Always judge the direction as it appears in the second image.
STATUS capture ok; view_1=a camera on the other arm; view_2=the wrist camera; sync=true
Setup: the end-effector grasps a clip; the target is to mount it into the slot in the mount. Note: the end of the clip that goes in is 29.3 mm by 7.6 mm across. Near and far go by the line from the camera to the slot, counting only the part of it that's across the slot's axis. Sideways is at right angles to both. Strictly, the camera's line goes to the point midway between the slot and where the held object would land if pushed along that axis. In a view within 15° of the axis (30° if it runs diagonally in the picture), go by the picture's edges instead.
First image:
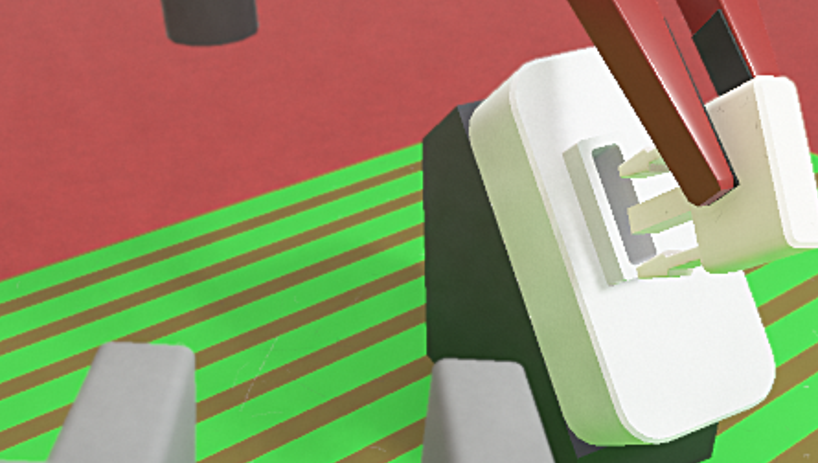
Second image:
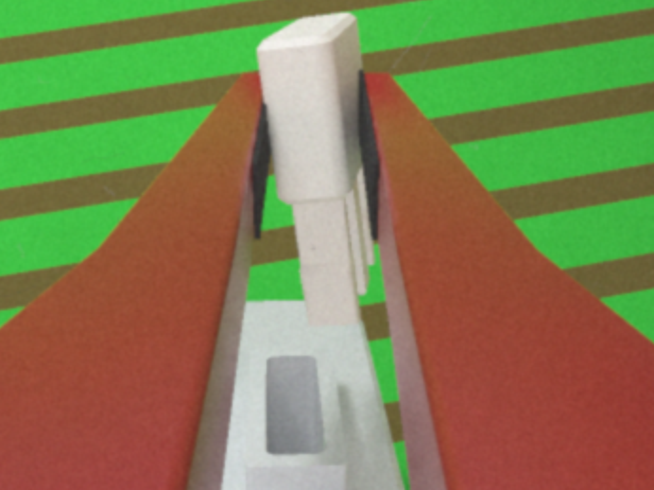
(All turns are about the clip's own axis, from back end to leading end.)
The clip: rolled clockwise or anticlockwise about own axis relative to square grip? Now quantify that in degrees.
9° clockwise
